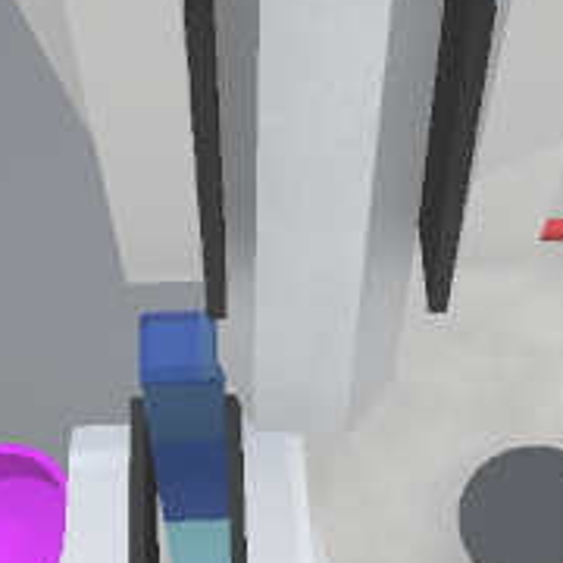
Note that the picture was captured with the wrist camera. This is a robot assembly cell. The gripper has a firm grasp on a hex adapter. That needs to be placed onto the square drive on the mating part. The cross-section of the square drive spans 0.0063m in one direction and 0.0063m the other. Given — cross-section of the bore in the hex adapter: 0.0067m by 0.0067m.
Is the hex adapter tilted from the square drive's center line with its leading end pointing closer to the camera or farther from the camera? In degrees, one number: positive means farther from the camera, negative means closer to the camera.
-3

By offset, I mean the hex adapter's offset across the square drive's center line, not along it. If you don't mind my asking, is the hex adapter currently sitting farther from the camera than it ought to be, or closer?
closer

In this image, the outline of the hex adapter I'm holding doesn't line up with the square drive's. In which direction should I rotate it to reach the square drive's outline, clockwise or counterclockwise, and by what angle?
Counterclockwise, 8°.

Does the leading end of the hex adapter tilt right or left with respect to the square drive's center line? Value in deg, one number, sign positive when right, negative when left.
-2
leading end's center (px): (305, 371)
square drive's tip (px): (180, 339)
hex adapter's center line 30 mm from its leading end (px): (324, 76)
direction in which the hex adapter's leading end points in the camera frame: [-0.04, 0.49, 0.87]
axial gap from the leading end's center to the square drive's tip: 0.5 mm
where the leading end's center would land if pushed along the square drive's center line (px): (305, 375)
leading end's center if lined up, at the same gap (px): (180, 335)
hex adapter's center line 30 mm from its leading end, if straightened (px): (312, 95)
